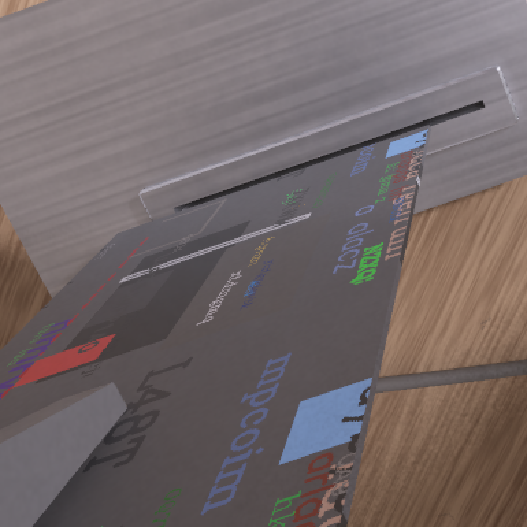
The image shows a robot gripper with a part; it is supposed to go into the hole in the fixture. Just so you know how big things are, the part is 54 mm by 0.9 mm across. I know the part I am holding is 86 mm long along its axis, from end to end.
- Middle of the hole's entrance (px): (328, 158)
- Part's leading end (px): (274, 181)
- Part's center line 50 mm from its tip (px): (152, 361)
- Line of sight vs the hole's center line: 20.4 deg
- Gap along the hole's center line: 2.3 mm
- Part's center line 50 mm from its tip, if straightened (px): (138, 333)
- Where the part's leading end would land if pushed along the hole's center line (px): (277, 176)
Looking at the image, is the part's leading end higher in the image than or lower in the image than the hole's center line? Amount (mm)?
Lower, 3.1 mm
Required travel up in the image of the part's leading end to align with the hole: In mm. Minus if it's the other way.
3.1
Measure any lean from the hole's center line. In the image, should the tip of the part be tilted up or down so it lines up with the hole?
down
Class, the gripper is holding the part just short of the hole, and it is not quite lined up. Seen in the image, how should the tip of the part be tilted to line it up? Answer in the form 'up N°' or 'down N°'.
down 3.8°
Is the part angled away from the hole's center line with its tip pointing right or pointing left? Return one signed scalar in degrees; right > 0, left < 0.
-1.2
